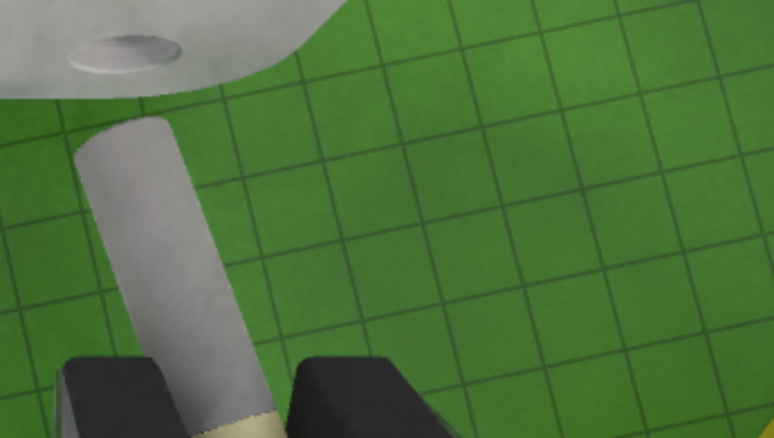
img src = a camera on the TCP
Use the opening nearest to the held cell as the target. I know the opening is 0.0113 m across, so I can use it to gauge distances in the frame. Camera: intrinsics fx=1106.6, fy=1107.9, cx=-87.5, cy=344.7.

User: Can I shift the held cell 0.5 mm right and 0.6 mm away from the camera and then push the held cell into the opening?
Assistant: Not yet. Tilt the held cell's back end 18.0° left and 4.2° away from the camera, pivoting on its tip. Then make that move, and push it straight in.

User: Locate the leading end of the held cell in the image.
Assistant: [119, 138]

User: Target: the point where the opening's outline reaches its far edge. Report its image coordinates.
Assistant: [123, 72]

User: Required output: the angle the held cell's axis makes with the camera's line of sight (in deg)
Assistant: 71.8

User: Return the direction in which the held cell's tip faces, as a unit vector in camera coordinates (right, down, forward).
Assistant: [-0.29, -0.94, 0.20]

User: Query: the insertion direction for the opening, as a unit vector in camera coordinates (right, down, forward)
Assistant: [0.00, -1.00, 0.08]

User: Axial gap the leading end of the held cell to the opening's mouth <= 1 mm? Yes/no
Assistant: No

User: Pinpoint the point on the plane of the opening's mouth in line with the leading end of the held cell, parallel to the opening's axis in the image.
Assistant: [118, 54]
